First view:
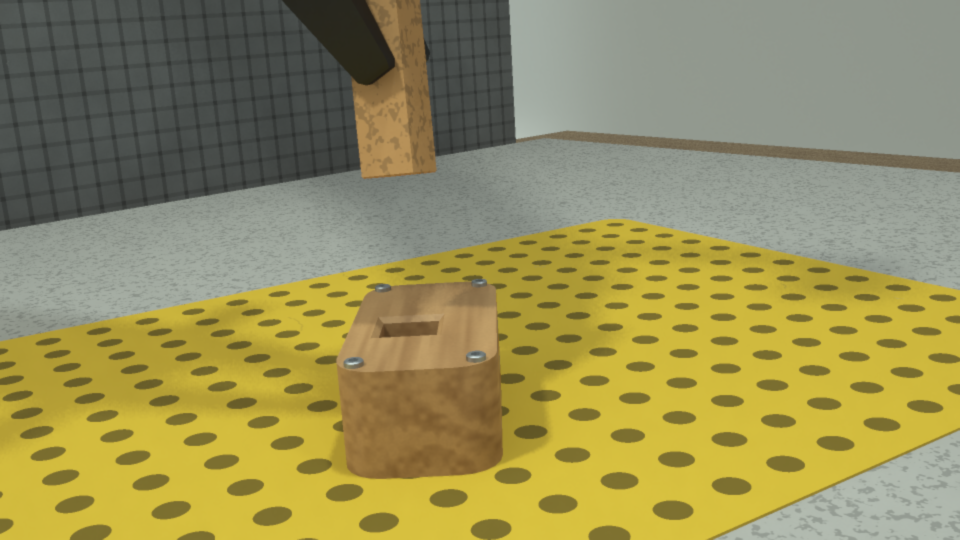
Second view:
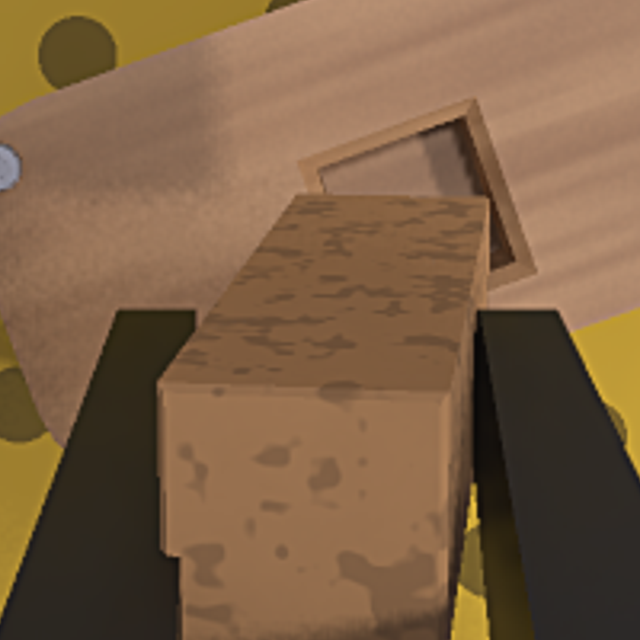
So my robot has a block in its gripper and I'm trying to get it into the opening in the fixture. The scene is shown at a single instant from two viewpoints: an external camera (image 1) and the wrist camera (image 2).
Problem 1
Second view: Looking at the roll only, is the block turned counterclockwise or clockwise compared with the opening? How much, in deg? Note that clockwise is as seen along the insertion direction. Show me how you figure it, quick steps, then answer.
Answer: Across its tip, its midline runs from [303, 286] to [483, 291]
Matched to the opening, that would run from [308, 316] to [478, 260]
So it's rolled about 20° clockwise
Answer: 20 degrees clockwise

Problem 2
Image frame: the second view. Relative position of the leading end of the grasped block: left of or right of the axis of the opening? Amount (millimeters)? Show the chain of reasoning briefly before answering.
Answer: Tip at [392, 288], opening at [417, 217]
Gap along the axis ≈ 43.8 mm
Pushed straight in, it lands at [372, 229]
Its miss has a component of 45.5 px left
Scale that way ≈ 9.34 px/mm
Offset = 45.5 / 9.34 = 4.9 mm
Answer: 4.9 mm left

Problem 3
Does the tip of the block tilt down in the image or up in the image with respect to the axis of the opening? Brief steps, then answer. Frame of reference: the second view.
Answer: Tip at [392, 288]
50 mm back along its center line: [318, 483]
If it were straight, that would be at [435, 411]
The difference has a component of 75.7 px down in the image
At about 16.63 px/mm, that's 75.7 / 16.63 = 4.6 mm
Its back end leans asin(4.6 / 50) = 5° that way, so its tip points up in the image
Answer: Up

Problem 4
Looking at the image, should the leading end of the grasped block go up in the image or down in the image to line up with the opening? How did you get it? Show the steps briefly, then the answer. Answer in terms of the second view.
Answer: Tip at [392, 288], opening at [417, 217]
Gap along the axis ≈ 43.8 mm
Pushed straight in, it lands at [372, 229]
Its miss has a component of 12.7 px down in the image
Scale that way ≈ 9.27 px/mm
Offset = 12.7 / 9.27 = 1.4 mm
Answer: Up

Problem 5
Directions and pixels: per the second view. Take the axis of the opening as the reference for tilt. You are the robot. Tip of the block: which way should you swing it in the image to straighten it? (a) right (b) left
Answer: b

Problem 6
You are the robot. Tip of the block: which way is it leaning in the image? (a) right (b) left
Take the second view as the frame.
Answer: a

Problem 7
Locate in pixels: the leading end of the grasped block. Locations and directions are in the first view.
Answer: [399, 175]

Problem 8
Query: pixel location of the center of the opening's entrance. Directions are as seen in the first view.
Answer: [408, 325]

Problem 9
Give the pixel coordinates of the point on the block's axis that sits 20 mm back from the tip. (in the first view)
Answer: [392, 105]

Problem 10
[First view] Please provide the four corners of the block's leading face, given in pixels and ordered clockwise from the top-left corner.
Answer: [364, 178], [412, 174], [434, 172], [388, 177]

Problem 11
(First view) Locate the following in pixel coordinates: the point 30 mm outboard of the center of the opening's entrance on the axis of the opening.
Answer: [400, 226]

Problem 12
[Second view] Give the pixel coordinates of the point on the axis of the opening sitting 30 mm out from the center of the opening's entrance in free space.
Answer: [438, 252]

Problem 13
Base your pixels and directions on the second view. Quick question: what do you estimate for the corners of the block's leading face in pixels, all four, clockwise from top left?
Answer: [302, 197], [484, 201], [482, 378], [303, 372]

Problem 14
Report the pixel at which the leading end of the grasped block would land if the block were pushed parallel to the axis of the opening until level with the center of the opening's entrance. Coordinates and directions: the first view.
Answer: [411, 320]
